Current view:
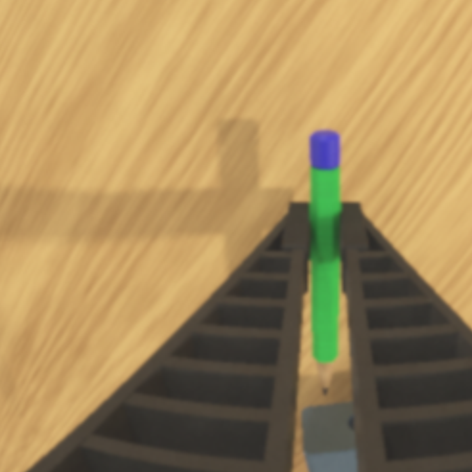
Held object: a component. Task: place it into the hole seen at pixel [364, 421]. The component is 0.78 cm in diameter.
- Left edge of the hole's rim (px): (348,423)
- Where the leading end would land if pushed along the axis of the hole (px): (327,408)
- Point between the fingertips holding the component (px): (325,223)
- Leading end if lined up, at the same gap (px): (362,407)
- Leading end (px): (325,395)
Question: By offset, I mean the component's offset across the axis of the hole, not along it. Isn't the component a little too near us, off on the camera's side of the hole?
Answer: No
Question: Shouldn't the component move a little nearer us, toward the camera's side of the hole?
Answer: Yes
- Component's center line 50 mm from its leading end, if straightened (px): (303,268)
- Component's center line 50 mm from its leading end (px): (325,267)
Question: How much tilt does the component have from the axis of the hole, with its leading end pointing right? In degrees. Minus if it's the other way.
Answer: -6.5
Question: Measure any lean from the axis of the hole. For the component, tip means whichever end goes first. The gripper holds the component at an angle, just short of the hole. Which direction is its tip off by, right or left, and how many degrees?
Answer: Left, 6.5 degrees
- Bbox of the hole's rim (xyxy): [348, 410, 380, 432]
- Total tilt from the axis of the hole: 6.5°
